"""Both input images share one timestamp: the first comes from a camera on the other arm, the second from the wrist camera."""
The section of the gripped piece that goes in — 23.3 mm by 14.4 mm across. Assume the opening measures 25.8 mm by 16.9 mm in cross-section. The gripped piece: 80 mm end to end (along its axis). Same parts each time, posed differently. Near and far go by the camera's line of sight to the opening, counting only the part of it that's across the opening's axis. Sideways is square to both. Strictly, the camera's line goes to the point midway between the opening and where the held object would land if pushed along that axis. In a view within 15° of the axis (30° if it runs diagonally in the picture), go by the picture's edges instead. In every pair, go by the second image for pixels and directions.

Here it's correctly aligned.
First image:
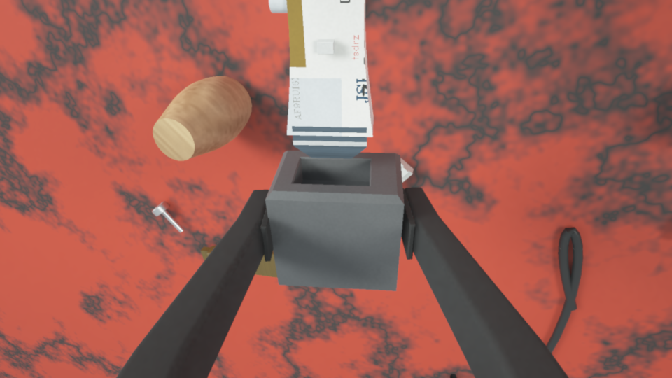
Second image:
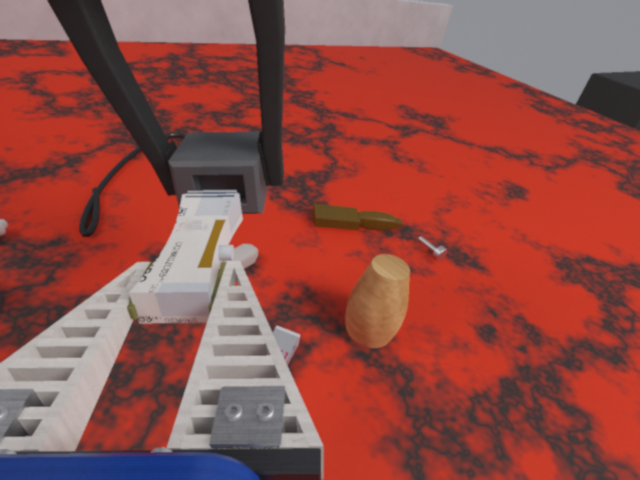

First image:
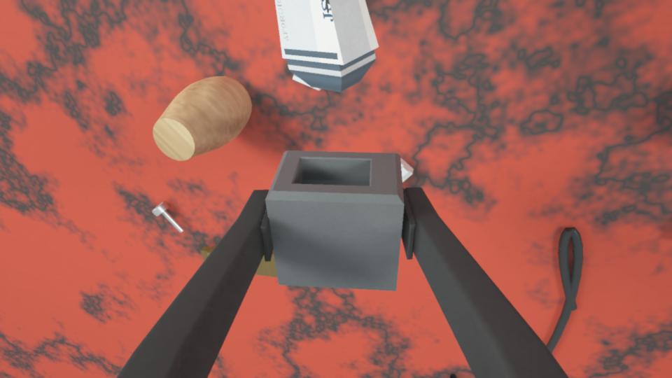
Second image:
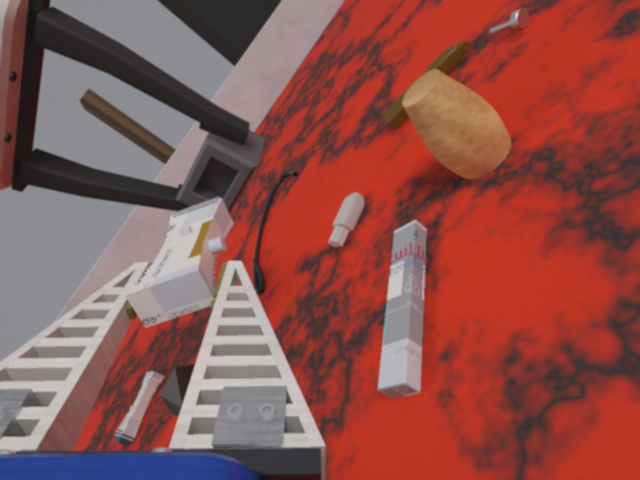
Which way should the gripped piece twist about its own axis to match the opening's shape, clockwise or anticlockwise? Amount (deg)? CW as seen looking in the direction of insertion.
anticlockwise, 40 deg

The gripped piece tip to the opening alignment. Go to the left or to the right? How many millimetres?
left, 1.4 mm

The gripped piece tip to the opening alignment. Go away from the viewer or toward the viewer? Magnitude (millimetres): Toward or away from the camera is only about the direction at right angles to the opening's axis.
toward, 1.4 mm

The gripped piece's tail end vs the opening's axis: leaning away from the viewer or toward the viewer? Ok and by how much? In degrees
toward, 10 deg

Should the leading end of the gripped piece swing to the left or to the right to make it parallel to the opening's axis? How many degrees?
right, 1 deg
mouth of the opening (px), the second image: [215, 182]

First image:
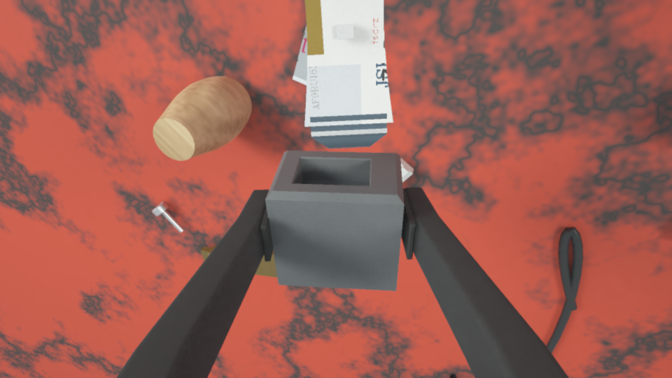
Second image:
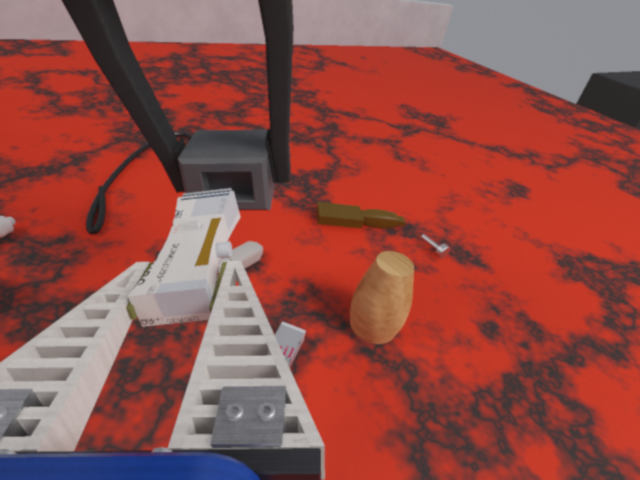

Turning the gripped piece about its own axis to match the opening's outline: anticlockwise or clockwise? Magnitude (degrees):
clockwise, 6 deg

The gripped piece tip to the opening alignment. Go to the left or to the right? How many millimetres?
right, 5.1 mm

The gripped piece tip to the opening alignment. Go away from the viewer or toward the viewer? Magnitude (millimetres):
toward, 2.4 mm

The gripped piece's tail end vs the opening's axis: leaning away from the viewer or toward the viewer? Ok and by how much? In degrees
toward, 1 deg

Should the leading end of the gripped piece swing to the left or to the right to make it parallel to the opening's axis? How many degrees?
right, 1 deg
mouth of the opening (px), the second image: [228, 187]

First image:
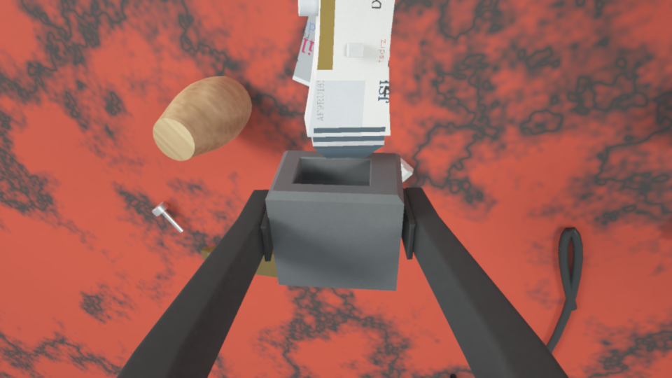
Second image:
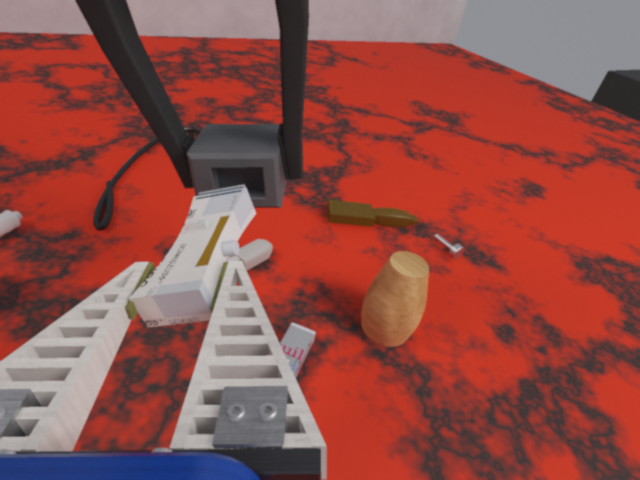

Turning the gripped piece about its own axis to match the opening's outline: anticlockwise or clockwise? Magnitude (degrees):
clockwise, 13 deg

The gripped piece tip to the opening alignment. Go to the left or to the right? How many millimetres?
right, 1.9 mm

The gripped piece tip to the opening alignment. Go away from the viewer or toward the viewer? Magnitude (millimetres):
toward, 4.9 mm

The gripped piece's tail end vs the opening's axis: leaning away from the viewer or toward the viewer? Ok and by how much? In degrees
away, 3 deg

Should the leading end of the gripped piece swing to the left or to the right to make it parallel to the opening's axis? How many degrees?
left, 3 deg
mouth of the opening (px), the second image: [238, 183]

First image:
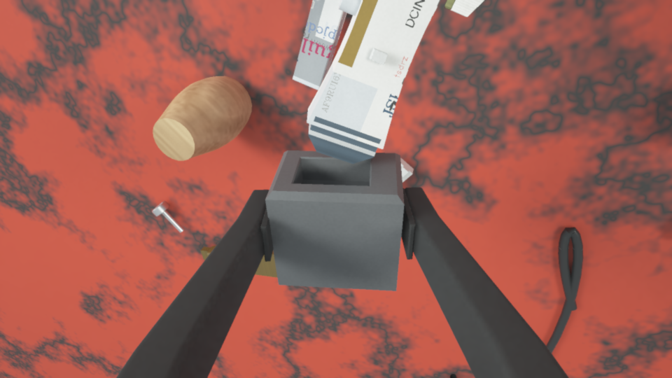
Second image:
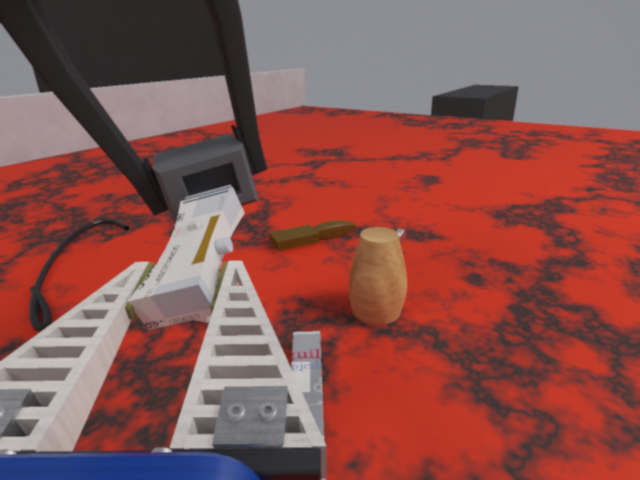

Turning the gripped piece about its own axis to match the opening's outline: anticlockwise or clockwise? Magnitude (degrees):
clockwise, 6 deg

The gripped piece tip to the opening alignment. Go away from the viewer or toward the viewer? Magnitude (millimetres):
toward, 5.1 mm

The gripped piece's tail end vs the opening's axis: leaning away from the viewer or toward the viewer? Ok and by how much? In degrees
away, 6 deg

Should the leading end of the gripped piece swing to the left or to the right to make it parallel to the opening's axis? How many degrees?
left, 23 deg
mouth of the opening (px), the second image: [212, 185]

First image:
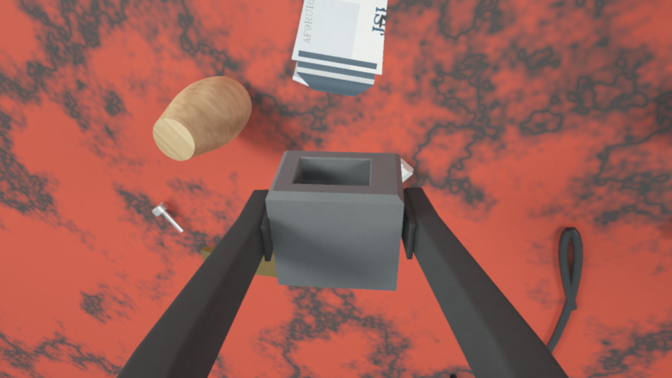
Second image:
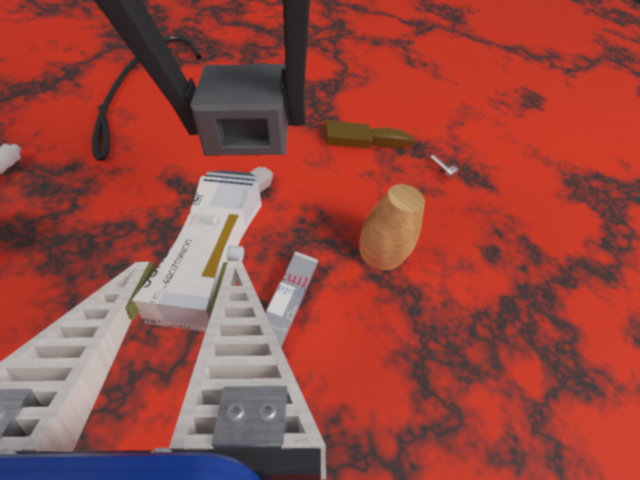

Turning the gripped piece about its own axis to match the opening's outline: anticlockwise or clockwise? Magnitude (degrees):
0 deg

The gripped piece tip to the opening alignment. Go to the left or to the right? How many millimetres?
left, 1.2 mm

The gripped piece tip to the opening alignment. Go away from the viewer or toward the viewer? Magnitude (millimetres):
toward, 6.3 mm

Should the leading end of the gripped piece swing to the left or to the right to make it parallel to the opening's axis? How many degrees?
left, 10 deg
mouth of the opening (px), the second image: [243, 133]
